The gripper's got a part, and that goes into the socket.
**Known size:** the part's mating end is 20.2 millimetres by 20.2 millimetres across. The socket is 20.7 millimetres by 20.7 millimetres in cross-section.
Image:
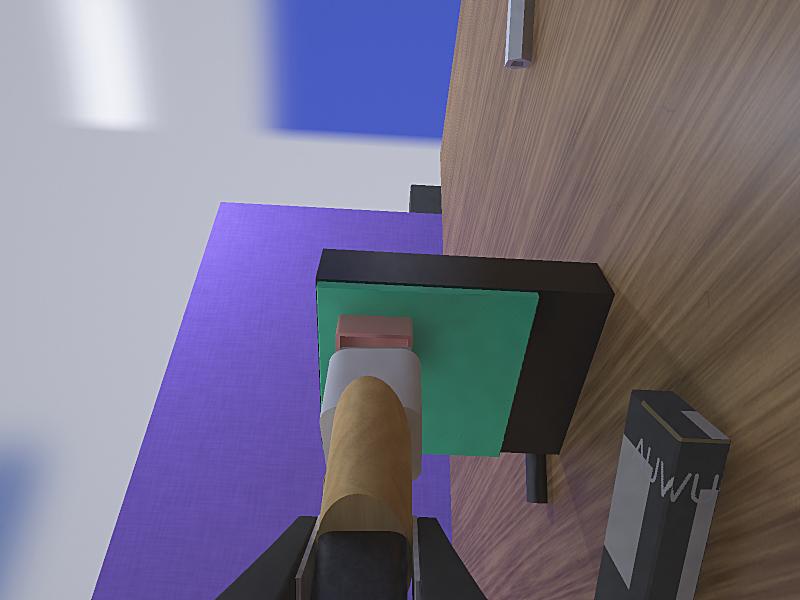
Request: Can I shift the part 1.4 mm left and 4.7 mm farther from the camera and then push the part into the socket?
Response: Not yet. Turn the part 4° clockwise, as seen from its rear end. Then make that move, and guide it straight in.
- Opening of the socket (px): (373, 363)
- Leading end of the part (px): (377, 371)
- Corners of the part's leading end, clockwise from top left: (342, 347), (409, 346), (409, 393), (347, 394)
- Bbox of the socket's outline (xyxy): [340, 336, 408, 388]
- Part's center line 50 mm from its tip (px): (367, 531)
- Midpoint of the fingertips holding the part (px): (367, 546)
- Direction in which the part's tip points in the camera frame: [0.01, -0.58, 0.81]
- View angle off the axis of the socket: 42°
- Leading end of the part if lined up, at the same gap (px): (371, 382)
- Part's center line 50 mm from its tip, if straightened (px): (367, 528)
